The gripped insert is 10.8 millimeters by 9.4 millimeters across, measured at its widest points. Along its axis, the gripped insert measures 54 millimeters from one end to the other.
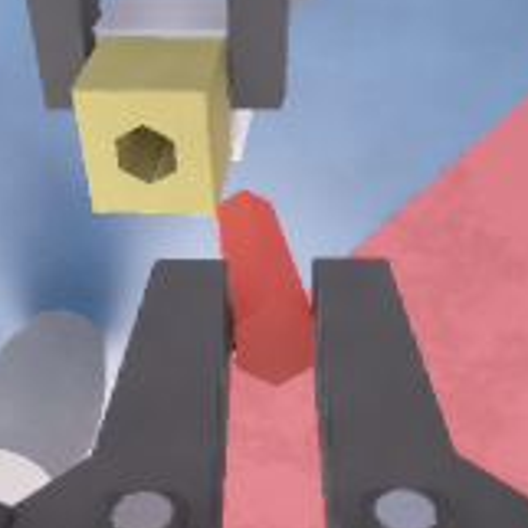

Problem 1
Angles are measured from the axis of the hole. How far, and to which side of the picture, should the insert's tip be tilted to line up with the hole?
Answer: 5° to the right
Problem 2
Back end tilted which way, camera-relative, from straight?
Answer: Toward the camera.
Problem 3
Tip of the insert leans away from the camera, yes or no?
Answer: Yes
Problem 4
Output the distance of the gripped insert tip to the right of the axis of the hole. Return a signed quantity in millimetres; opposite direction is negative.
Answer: 19.6
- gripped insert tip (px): x=244, y=218
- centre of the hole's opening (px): x=146, y=155
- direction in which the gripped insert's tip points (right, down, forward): [-0.07, -0.34, 0.94]
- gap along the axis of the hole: 12.2 mm
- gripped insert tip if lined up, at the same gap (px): x=131, y=192
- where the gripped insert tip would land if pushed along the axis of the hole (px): x=253, y=180
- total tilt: 23 degrees
